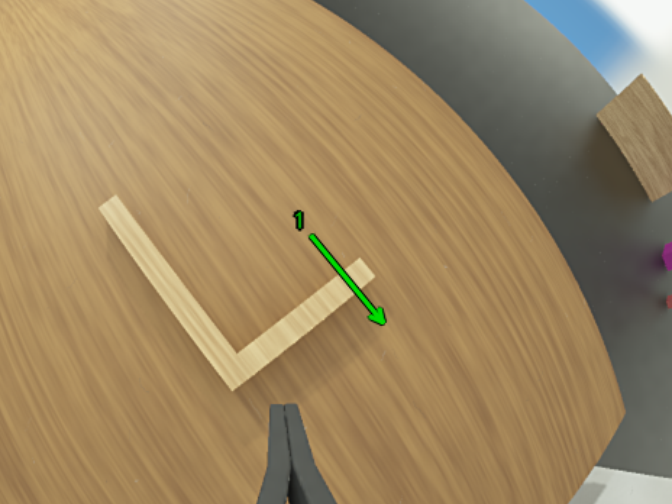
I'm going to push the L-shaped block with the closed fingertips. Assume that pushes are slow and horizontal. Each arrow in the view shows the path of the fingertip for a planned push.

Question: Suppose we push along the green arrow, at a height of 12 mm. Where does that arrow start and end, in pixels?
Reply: From (311, 236) to (382, 322)

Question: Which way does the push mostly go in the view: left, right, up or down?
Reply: down

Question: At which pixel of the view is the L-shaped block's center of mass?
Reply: (221, 296)

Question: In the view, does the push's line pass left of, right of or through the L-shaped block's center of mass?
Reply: Right of it

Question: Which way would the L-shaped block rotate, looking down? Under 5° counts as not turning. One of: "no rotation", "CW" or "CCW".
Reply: CW
